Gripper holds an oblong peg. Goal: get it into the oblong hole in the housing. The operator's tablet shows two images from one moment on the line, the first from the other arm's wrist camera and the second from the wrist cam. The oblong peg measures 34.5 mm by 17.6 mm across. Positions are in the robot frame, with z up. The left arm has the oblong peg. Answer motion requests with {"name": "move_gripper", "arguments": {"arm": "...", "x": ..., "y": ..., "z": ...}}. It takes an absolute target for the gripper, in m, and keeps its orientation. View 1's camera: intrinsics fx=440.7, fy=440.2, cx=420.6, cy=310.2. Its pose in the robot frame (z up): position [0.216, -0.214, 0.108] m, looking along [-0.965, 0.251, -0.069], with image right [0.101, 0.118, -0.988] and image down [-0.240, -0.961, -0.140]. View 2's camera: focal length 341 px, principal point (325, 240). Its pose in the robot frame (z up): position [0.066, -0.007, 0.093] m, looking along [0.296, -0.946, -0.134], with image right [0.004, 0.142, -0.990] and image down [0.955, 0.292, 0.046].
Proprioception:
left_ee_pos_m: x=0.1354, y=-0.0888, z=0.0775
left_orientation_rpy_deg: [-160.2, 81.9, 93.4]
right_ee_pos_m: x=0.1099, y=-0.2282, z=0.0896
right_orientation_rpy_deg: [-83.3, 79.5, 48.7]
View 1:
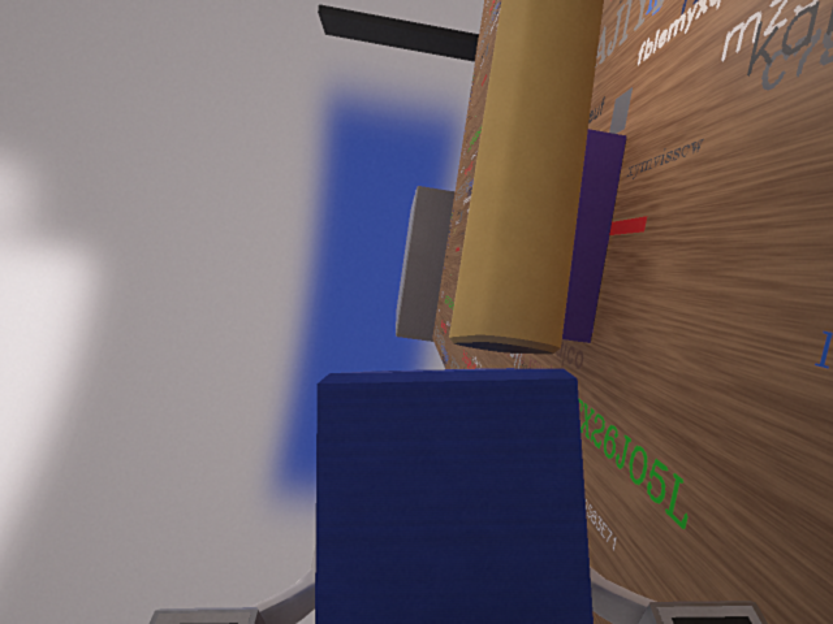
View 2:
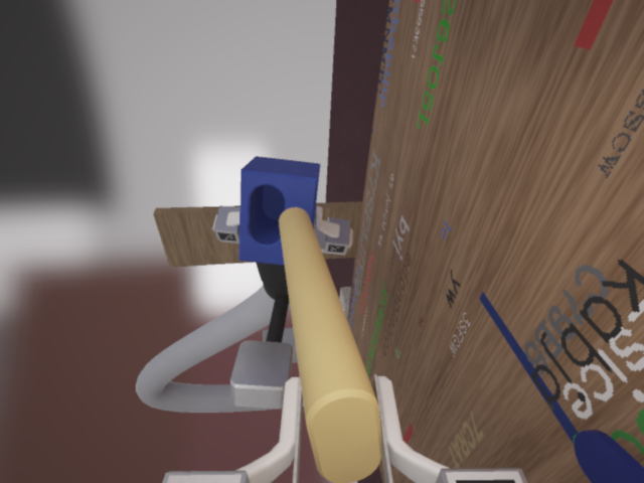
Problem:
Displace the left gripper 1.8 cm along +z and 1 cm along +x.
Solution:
{"name": "move_gripper", "arguments": {"arm": "left", "x": 0.1454, "y": -0.0888, "z": 0.0955}}

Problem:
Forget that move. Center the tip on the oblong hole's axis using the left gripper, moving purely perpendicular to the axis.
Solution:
{"name": "move_gripper", "arguments": {"arm": "left", "x": 0.1259, "y": -0.0904, "z": 0.0951}}
